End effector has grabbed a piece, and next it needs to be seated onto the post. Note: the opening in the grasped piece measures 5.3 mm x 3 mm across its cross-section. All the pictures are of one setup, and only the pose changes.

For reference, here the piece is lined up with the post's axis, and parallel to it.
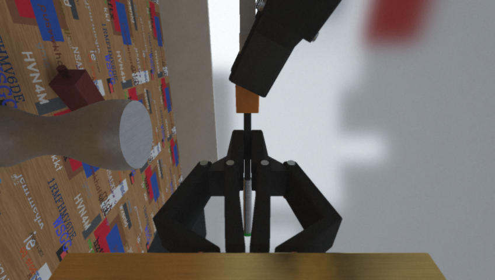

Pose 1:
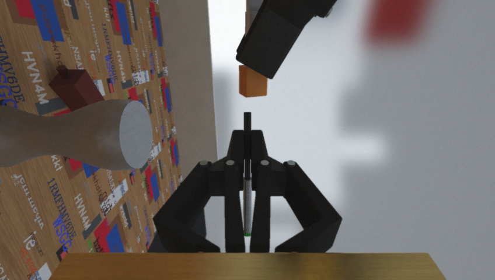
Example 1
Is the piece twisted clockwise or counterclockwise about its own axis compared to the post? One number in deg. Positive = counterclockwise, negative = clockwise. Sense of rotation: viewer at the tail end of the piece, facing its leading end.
+23

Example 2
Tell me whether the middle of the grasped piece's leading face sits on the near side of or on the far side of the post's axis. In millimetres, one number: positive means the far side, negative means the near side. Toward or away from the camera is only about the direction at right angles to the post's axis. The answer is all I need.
-0.1
